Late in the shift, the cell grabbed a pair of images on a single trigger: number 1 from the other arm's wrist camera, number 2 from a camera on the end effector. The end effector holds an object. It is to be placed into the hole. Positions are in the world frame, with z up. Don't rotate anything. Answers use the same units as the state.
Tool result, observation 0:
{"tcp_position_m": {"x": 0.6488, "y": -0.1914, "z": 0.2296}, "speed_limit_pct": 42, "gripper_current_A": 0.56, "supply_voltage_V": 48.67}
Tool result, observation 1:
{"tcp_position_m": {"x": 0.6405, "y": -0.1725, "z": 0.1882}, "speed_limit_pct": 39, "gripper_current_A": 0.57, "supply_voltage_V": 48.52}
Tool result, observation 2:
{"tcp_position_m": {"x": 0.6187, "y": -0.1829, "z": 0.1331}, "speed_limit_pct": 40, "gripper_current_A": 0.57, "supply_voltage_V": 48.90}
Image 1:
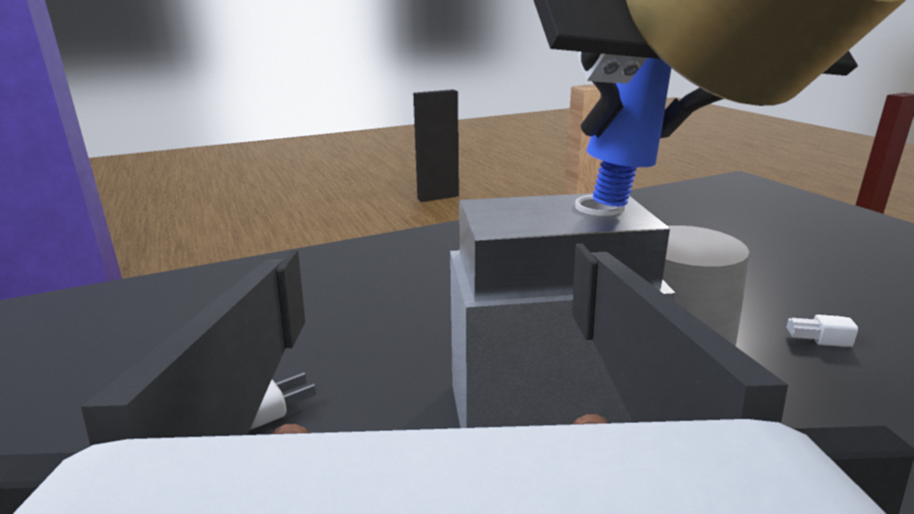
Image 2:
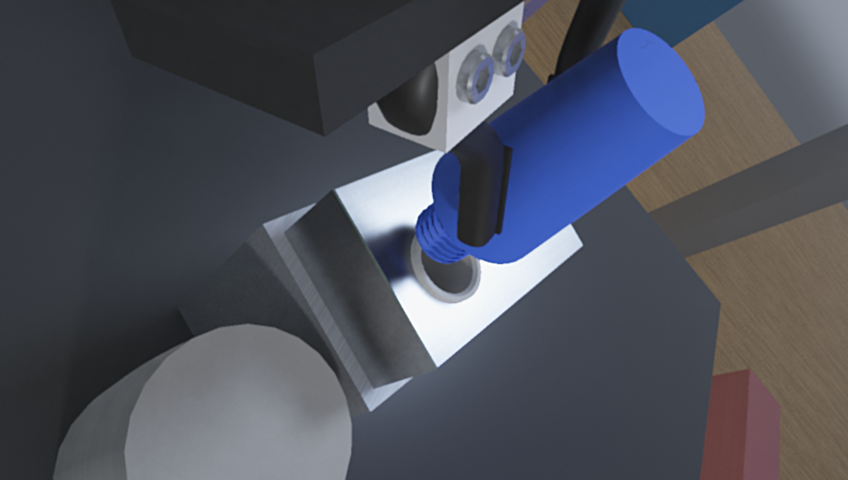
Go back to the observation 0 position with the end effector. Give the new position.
{"x": 0.6488, "y": -0.1914, "z": 0.2296}

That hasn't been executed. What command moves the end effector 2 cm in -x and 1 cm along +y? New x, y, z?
{"x": 0.5987, "y": -0.1729, "z": 0.1331}
